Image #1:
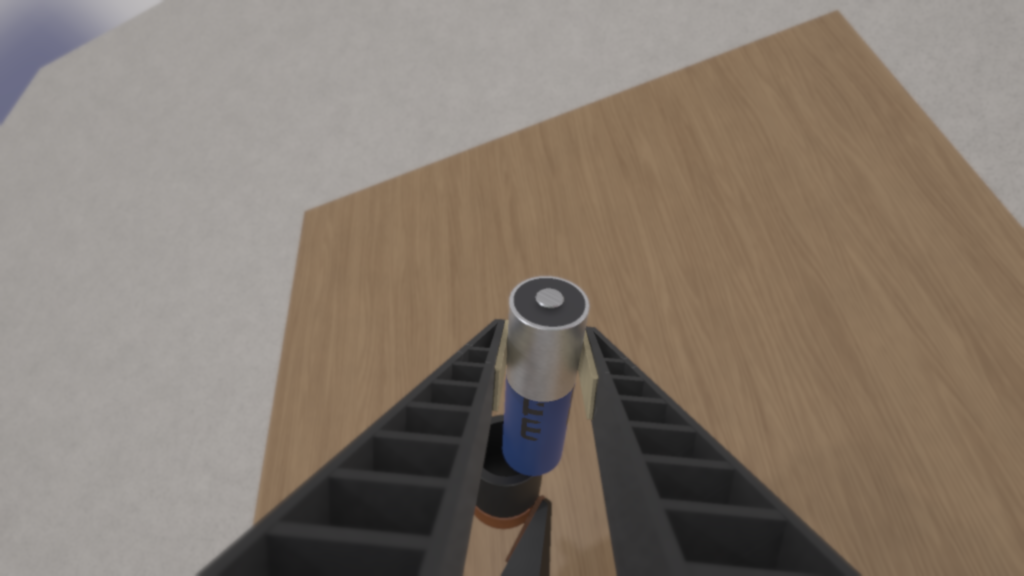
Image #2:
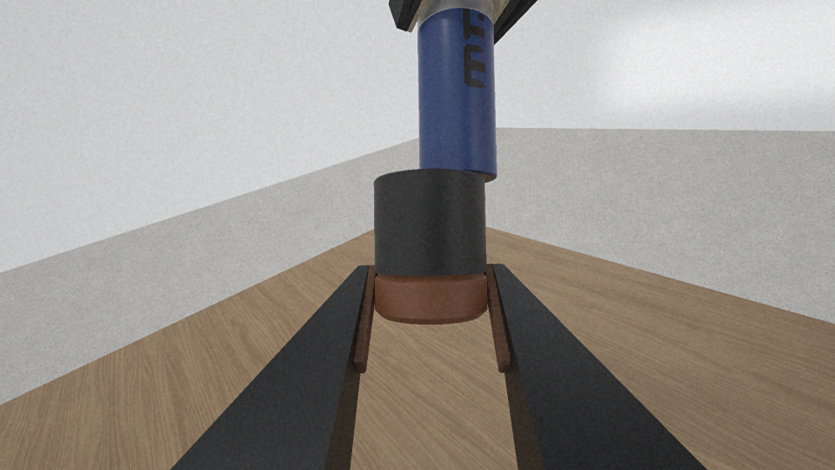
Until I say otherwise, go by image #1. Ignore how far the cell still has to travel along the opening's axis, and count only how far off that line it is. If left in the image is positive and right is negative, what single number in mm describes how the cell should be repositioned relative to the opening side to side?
+9.4 mm
